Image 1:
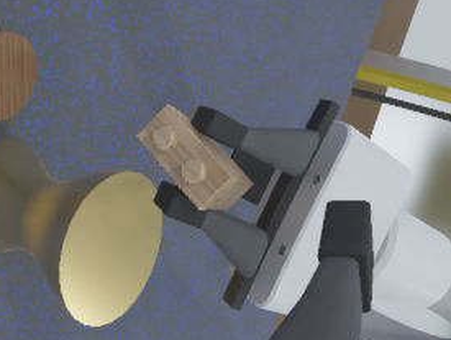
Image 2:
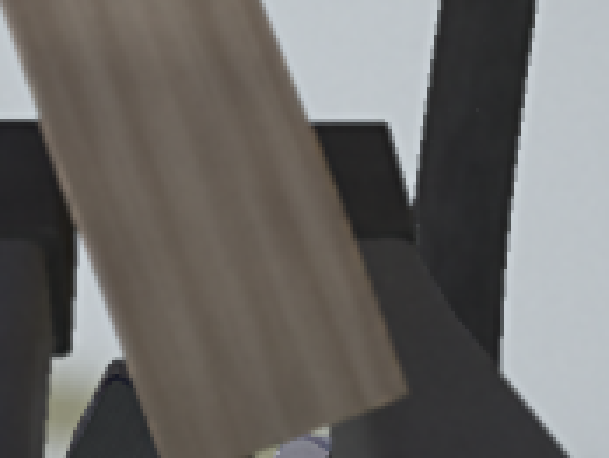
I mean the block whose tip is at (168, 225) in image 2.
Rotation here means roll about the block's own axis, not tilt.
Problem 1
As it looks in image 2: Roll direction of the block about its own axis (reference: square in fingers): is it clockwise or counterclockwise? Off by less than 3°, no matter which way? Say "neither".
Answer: Counterclockwise
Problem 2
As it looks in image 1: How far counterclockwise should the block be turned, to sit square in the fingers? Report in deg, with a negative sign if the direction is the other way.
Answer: +20
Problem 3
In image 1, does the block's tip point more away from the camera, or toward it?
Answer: Toward
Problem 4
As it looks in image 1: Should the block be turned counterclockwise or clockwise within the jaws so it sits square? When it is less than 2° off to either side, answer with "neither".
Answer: Counterclockwise
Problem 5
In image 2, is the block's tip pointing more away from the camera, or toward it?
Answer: Away
